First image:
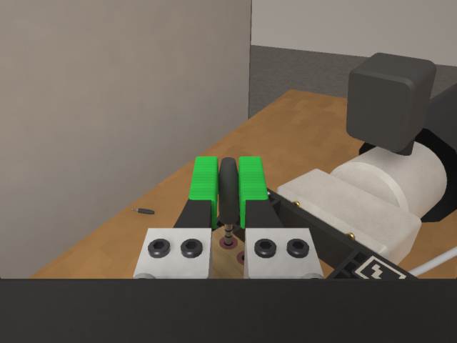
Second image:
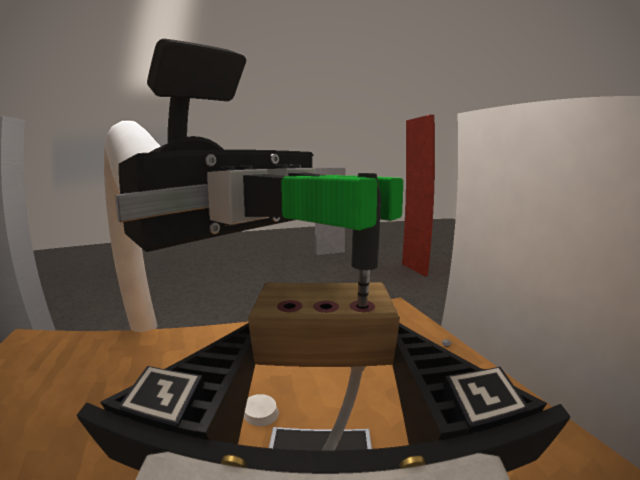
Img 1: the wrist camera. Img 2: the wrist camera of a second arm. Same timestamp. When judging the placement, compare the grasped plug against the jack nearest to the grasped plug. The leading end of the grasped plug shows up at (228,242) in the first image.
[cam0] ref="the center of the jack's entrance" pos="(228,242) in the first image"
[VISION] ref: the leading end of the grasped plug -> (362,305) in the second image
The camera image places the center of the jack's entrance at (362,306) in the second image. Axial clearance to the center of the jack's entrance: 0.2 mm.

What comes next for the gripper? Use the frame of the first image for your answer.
It's lined up and straight, so slide it straight in.
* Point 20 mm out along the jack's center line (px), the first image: (228,207)
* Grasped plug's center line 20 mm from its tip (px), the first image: (228,207)
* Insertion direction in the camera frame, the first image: [0.00, 0.85, 0.52]
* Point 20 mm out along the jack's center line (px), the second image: (365,247)
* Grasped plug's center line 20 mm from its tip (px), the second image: (365,247)
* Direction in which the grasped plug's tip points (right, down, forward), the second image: [0.00, 0.97, 0.25]
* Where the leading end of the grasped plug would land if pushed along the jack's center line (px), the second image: (362,306)
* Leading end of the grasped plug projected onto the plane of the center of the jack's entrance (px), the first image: (228,242)
